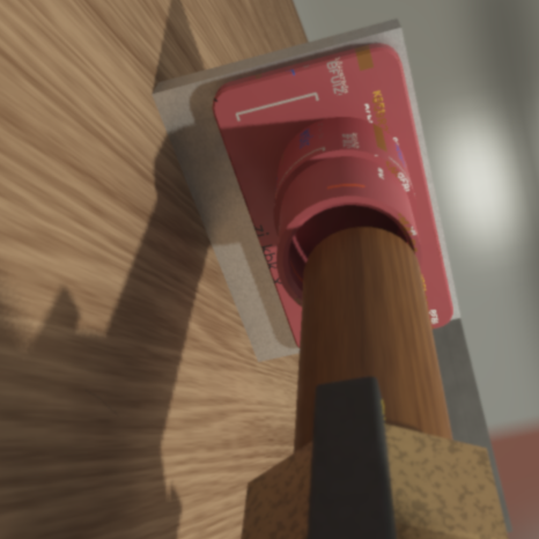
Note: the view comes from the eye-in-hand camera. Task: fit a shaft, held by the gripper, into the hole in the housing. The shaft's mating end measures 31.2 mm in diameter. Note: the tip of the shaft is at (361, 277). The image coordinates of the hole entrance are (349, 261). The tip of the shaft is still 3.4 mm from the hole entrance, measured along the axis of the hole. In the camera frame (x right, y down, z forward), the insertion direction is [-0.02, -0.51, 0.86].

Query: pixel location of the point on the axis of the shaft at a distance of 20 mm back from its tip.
(364, 323)
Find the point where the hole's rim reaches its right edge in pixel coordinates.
(410, 256)
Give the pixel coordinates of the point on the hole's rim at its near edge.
(343, 207)
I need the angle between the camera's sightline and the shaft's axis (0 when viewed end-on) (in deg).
34
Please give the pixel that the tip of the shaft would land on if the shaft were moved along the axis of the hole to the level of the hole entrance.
(361, 270)
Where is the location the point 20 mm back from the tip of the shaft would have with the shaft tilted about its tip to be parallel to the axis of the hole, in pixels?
(366, 321)
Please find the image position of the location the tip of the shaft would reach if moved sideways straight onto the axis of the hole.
(349, 268)
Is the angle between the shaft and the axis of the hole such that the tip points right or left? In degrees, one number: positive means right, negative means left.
1
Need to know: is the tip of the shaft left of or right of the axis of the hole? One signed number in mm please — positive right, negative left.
3
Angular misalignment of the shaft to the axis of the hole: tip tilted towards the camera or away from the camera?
Towards
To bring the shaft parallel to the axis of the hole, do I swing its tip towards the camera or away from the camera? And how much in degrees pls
2° away
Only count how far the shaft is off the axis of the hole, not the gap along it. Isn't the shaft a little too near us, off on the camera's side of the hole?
No
